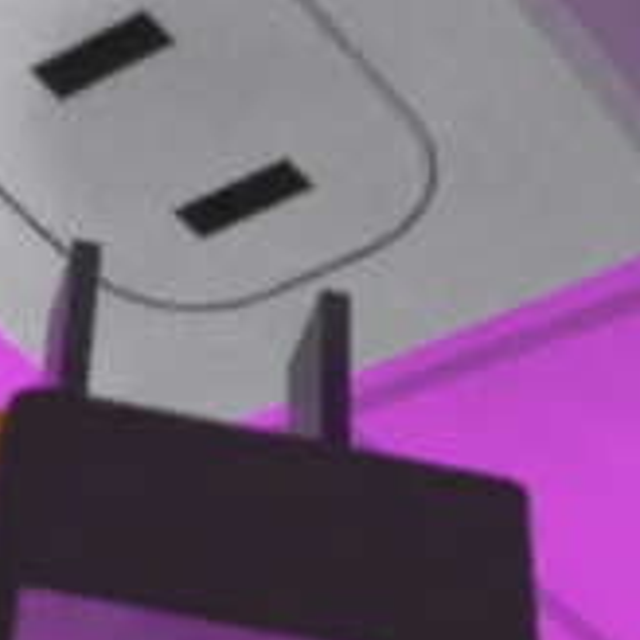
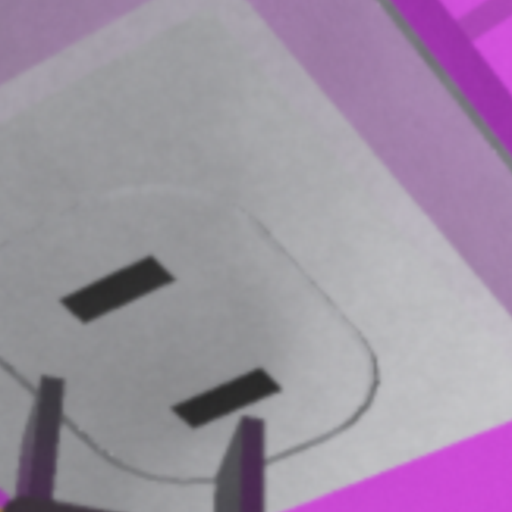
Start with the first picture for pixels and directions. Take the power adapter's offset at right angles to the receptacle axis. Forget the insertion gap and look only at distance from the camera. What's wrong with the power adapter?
Too far from the camera.
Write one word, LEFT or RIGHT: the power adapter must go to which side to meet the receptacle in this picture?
LEFT
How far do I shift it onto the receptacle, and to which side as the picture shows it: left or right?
1.7 mm to the left
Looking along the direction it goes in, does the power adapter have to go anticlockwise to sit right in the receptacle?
No
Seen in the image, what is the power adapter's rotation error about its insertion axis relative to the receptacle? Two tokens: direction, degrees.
anticlockwise 40
